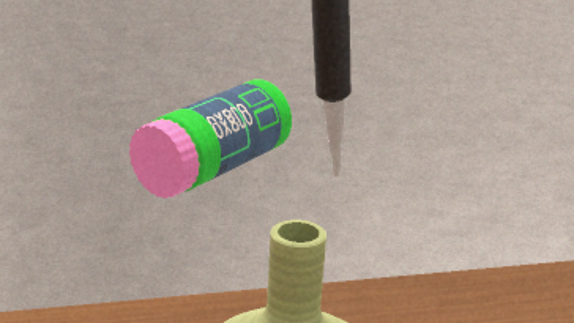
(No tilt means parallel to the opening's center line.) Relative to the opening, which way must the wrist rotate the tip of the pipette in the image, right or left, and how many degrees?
Left, 6 degrees
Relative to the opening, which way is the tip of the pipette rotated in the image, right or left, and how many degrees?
Right, 6 degrees
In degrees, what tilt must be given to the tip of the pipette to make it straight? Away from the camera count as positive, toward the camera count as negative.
-7°
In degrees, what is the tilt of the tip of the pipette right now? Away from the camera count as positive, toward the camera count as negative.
+7°
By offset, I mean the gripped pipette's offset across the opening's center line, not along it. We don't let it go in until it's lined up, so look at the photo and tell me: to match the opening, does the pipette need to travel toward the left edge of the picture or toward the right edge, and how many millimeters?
Toward the left edge, 8.1 mm
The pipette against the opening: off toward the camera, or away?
away
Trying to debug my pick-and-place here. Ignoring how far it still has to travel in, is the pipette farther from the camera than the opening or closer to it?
Farther
